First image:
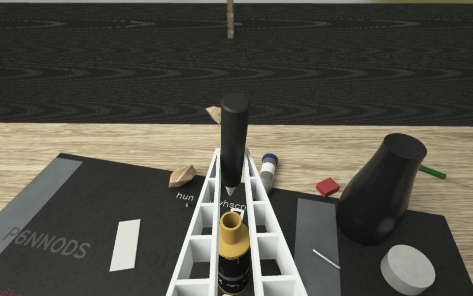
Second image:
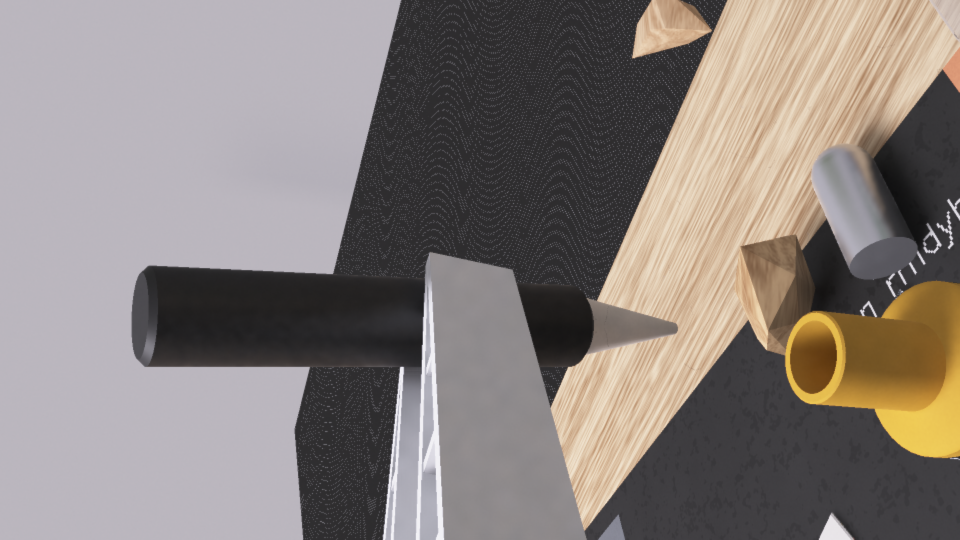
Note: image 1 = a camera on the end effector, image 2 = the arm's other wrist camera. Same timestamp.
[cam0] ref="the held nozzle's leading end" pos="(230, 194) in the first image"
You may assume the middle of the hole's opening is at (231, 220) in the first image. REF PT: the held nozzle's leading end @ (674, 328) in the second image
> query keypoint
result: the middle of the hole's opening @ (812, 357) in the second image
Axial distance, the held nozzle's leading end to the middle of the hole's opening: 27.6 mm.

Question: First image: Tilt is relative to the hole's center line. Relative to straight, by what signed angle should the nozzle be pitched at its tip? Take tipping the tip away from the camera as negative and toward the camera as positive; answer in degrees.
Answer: +10°
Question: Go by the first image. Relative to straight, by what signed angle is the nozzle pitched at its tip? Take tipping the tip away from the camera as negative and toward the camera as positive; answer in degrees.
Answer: -10°
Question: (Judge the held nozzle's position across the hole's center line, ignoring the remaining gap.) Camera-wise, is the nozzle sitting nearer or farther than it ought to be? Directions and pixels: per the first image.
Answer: farther
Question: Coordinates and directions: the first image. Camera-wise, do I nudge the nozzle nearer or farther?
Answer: nearer
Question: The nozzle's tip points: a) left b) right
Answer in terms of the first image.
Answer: a
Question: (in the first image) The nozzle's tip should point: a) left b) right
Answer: b
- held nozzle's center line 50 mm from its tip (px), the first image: (232, 156)
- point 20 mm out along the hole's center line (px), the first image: (230, 205)
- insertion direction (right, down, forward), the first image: [0.00, 0.74, 0.67]
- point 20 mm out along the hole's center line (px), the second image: (721, 348)
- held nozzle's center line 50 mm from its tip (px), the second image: (430, 322)
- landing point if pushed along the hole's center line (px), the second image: (800, 341)
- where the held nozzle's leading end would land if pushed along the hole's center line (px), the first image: (230, 215)
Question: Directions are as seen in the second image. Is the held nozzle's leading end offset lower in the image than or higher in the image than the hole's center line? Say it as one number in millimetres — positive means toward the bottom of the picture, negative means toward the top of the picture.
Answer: -2.8
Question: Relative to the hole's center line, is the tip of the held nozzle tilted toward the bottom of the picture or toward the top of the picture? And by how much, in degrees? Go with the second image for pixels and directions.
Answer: up, 3°
